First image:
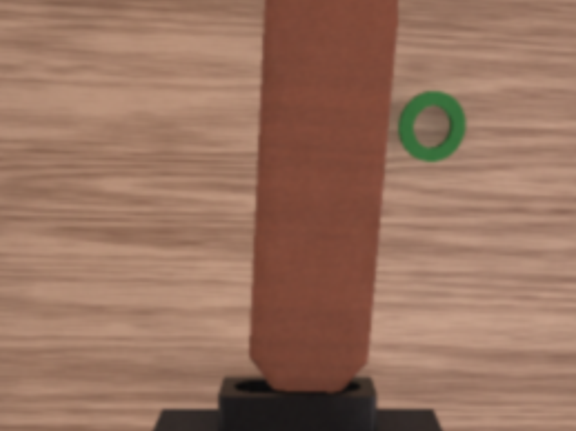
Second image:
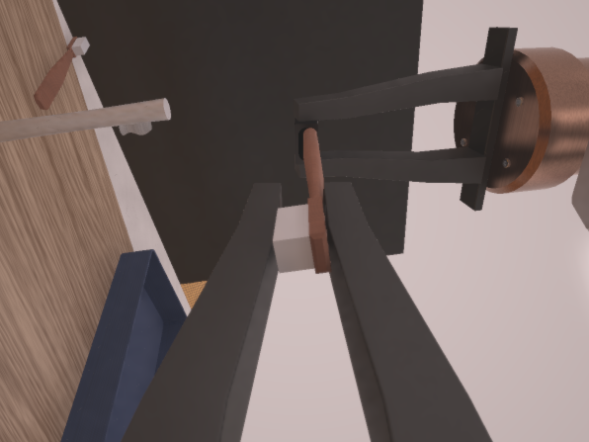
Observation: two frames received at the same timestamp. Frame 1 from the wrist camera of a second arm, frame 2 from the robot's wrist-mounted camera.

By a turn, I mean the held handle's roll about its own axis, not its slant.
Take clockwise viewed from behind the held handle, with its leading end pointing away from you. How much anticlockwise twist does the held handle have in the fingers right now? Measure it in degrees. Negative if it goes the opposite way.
8
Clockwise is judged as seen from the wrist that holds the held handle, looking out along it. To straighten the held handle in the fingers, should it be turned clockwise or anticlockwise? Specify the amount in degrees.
Clockwise, 8°
